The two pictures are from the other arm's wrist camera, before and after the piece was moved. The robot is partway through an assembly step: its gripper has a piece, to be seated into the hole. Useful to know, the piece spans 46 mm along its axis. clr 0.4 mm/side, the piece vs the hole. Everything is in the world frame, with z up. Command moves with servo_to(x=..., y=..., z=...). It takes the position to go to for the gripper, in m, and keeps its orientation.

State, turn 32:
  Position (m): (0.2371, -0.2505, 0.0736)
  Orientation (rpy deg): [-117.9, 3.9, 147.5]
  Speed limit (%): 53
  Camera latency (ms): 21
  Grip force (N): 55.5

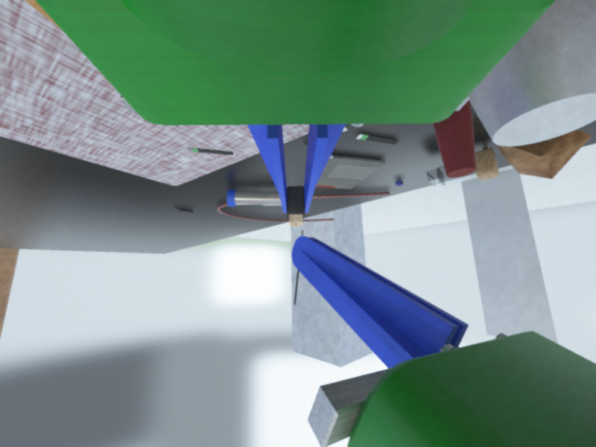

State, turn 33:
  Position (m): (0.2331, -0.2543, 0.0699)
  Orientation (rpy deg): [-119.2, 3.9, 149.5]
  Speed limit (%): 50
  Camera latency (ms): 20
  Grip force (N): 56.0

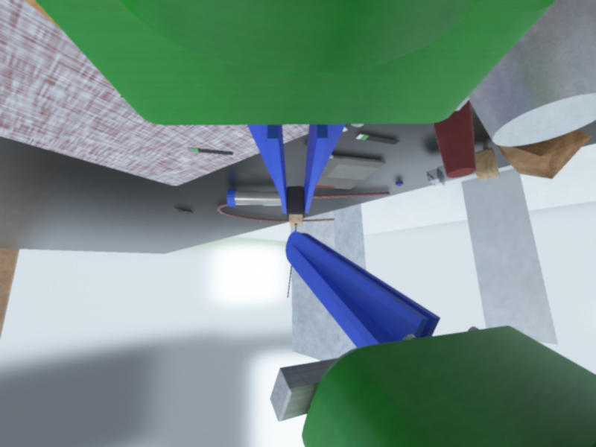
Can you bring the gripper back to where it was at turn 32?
servo_to(x=0.2371, y=-0.2505, z=0.0736)
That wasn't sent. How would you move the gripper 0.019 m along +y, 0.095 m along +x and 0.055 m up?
servo_to(x=0.3281, y=-0.2353, z=0.1249)
